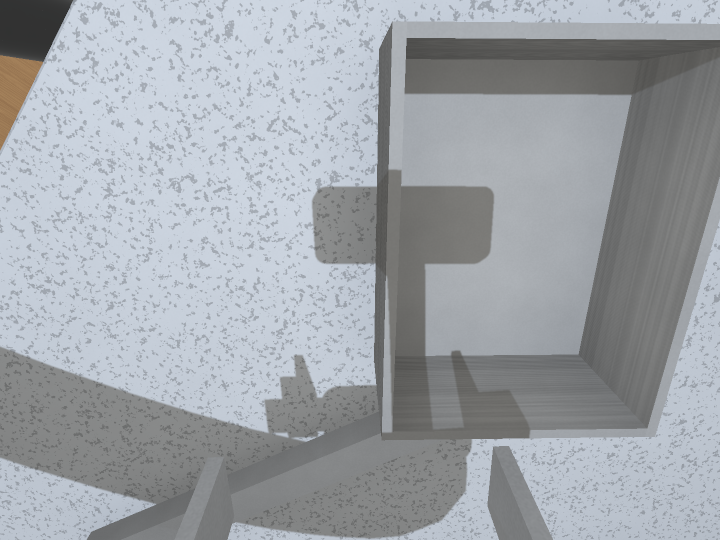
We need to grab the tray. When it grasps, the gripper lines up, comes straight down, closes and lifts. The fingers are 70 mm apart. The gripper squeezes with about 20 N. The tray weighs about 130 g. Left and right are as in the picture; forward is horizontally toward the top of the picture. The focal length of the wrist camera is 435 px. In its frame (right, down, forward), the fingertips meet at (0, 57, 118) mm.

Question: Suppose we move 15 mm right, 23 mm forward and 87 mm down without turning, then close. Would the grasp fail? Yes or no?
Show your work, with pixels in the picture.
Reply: Open fingertips: (309, 283) and (468, 277)
Their height above the table: 14 mm
Way in: clear.
The fingers overlap it by 43 mm from their tips.
Width at the pads: 4 mm
Once gripped, the pads press on it head-on.
Weight: about 130 g
Center of mass: (510, 236), 56 mm horizontally from the middle of where it's gripped
The pads can hold that.
Answer: No

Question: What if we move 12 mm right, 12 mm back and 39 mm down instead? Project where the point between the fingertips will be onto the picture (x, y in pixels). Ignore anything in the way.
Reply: (389, 418)

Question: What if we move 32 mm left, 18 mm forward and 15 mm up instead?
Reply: (216, 472)

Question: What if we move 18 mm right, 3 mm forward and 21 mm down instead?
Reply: (415, 417)

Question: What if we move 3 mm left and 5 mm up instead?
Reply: (349, 495)
